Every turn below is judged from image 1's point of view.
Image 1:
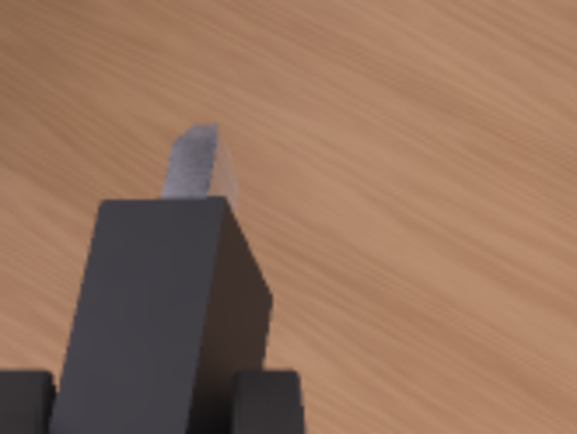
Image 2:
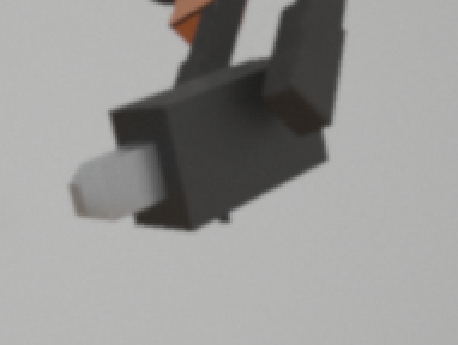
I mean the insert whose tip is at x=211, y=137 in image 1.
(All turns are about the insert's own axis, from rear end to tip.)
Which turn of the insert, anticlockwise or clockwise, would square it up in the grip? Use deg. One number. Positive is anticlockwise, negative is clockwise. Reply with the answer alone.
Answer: -15
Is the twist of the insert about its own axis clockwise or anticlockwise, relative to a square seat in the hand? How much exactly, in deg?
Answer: Anticlockwise, 15°
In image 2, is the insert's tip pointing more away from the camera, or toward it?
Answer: Toward
